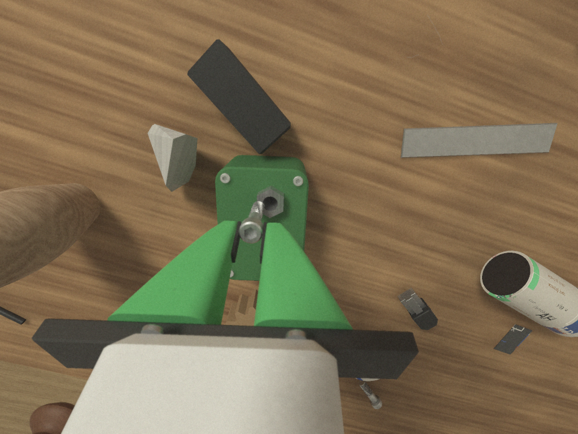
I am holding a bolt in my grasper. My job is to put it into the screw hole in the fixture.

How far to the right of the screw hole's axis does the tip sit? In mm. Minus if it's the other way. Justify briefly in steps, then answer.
Tip at (258,206), screw hole at (270,203)
Gap along the axis ≈ 0.1 mm
Pushed straight in, it lands at (258,206)
Its miss has a component of 10.4 px to the left
Scale that way ≈ 2.05 px/mm
Offset = 10.4 / 2.05 = 5.1 mm
Answer: -5.1
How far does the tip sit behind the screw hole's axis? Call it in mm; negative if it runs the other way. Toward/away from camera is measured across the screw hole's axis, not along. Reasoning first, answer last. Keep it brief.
Tip at (258,206), screw hole at (270,203)
Gap along the axis ≈ 0.1 mm
Pushed straight in, it lands at (258,206)
Its miss has a component of 5.5 px away from the viewer
Scale that way ≈ 1.92 px/mm
Offset = 5.5 / 1.92 = 2.9 mm
Answer: 2.9
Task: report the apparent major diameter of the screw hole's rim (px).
15 px
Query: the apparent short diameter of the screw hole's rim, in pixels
14 px
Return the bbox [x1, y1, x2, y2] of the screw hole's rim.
[262, 196, 277, 210]
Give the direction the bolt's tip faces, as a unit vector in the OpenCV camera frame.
[0.00, -0.37, 0.93]
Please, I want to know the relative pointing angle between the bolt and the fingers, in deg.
20°
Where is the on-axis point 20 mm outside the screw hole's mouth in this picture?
(267,219)
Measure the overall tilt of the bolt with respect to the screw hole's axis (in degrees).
0°
